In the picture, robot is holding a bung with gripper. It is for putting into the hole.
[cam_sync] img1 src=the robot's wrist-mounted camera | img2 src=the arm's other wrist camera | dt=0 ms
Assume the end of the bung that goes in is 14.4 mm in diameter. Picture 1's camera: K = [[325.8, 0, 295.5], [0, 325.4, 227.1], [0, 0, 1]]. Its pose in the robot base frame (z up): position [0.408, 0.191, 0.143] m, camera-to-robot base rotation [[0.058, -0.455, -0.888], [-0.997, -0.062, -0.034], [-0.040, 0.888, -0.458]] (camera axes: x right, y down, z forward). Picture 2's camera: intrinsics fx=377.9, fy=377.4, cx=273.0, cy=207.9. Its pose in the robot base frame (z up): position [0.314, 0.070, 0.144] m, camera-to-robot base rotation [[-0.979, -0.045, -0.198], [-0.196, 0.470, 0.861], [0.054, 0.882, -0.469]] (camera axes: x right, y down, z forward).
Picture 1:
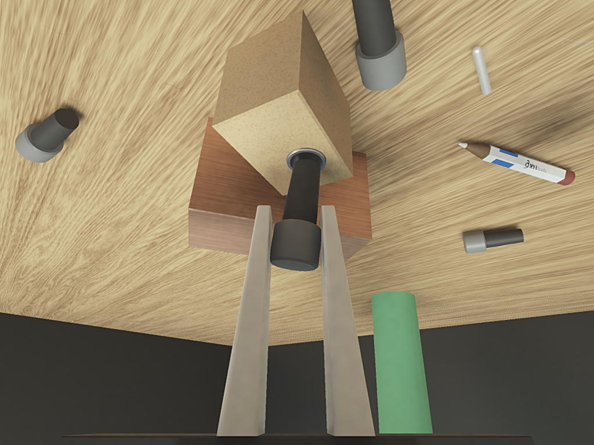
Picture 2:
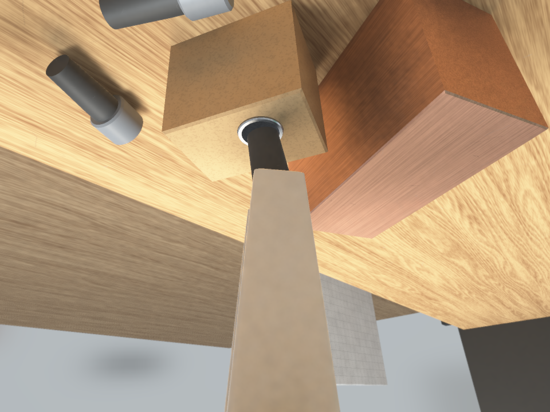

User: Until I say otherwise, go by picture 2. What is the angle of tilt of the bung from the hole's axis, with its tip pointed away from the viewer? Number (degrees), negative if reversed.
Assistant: -6.6
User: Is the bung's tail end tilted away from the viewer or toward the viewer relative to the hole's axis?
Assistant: away
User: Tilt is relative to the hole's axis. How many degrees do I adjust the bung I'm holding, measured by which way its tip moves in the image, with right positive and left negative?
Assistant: 7.4°
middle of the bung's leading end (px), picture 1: (307, 166)
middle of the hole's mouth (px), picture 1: (306, 163)
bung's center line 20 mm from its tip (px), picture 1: (301, 207)
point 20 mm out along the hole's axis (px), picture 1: (305, 201)
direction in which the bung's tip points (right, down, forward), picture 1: [0.13, -0.94, 0.32]
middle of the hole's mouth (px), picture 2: (260, 134)
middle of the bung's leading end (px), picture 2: (262, 135)
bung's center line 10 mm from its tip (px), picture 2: (267, 158)
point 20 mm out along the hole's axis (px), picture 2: (262, 177)
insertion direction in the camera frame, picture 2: [-0.05, -0.88, 0.47]
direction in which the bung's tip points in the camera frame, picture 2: [-0.18, -0.92, 0.36]
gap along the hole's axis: 0.0012 m
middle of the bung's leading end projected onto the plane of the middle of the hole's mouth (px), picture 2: (262, 133)
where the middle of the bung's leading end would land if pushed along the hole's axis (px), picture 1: (307, 164)
